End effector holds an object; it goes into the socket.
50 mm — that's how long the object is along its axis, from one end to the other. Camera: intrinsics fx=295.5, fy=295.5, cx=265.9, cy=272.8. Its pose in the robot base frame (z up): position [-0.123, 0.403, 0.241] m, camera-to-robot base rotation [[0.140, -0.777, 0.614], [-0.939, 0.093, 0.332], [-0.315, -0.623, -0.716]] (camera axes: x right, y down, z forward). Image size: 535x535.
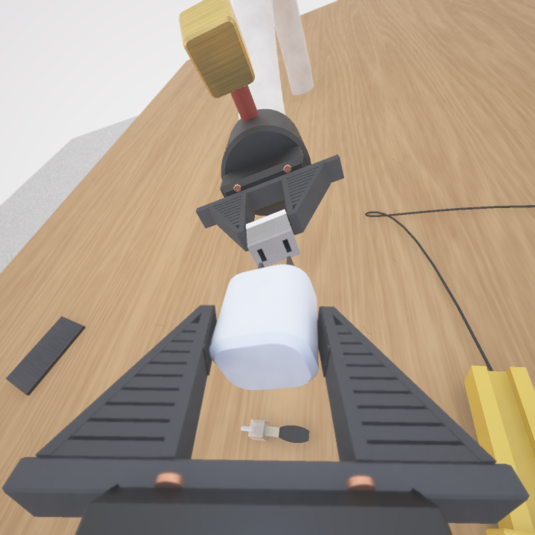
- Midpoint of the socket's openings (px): [274, 250]
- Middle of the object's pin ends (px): [276, 264]
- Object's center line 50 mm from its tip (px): [262, 368]
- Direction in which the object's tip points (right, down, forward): [0.11, -0.65, 0.75]
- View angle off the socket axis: 33°
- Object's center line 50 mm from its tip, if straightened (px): [297, 360]
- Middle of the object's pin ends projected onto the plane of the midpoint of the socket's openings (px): [273, 247]
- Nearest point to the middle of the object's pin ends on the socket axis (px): [278, 267]
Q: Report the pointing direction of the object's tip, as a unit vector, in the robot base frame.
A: [0.98, 0.08, -0.17]
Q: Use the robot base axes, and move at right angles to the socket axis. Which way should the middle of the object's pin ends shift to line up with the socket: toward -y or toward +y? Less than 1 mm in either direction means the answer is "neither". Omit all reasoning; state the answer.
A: neither
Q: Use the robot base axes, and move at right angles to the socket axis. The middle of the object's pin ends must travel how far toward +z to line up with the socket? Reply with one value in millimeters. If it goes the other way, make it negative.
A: -1.8
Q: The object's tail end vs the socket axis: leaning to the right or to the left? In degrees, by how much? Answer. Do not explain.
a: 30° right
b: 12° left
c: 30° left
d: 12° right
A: b
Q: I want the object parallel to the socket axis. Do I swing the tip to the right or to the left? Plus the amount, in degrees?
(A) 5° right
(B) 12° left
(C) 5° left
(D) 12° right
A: B
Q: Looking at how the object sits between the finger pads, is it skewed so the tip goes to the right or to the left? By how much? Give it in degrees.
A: Right, 6°
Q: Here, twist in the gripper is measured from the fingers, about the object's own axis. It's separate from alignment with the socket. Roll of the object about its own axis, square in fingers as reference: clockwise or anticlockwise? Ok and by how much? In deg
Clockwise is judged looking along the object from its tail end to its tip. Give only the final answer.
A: Anticlockwise, 21°
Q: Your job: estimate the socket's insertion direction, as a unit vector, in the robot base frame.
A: [0.94, 0.30, -0.18]
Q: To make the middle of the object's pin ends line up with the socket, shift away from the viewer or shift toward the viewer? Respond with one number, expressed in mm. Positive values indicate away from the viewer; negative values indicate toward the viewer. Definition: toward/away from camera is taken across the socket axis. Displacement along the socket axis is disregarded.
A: 1.8
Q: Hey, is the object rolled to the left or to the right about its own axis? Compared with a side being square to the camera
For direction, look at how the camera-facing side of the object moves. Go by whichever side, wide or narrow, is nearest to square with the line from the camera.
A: Left
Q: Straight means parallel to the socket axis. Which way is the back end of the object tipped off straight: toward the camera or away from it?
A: The back end is tipped away from the camera.
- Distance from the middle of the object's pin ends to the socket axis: 1.8 mm
